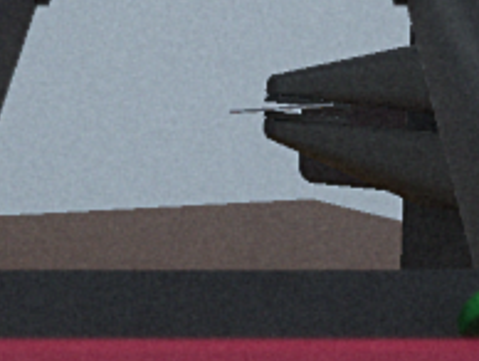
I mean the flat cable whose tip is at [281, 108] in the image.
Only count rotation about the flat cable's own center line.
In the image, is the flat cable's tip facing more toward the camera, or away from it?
toward
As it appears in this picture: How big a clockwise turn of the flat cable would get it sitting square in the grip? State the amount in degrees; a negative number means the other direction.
8.6
